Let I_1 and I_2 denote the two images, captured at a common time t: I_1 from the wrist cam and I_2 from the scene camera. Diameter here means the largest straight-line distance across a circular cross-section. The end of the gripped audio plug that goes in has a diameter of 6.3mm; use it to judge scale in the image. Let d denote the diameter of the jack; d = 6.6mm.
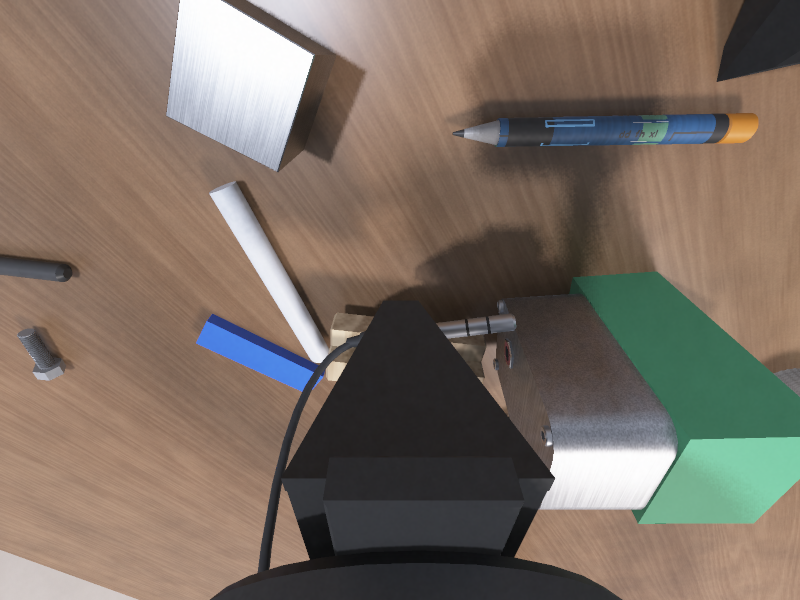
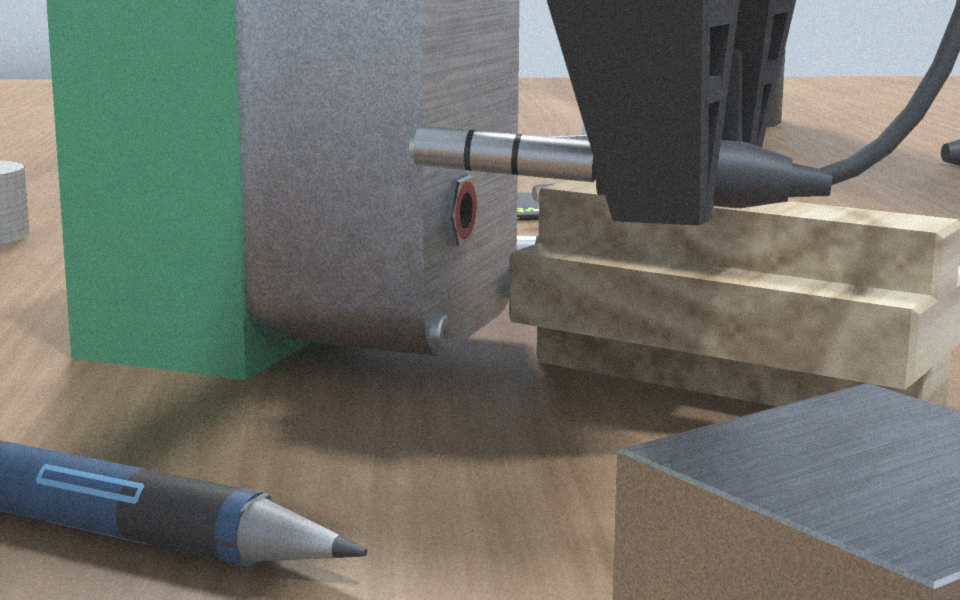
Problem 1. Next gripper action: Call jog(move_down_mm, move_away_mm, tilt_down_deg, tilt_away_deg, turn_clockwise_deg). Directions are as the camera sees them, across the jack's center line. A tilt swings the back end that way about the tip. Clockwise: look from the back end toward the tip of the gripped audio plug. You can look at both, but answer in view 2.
jog(10.4, 34.3, -2, -8, 0)
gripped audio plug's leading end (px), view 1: [515, 321]
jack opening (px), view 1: [507, 353]
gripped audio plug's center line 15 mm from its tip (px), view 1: [472, 326]
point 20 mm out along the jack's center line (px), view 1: [462, 355]
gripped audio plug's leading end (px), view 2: [412, 144]
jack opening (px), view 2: [466, 210]
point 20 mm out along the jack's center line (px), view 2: [571, 218]
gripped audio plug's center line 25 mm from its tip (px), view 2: [569, 159]
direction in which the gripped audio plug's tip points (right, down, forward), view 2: [-0.97, -0.11, 0.20]
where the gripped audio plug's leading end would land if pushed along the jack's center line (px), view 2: [395, 143]
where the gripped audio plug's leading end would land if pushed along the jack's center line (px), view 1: [523, 321]

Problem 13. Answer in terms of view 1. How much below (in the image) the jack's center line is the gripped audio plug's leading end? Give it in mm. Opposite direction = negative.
-12.5

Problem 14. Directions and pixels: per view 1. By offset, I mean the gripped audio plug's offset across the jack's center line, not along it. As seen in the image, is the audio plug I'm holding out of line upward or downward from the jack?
upward

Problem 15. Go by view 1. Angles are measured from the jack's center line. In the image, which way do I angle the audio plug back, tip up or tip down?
Tip down
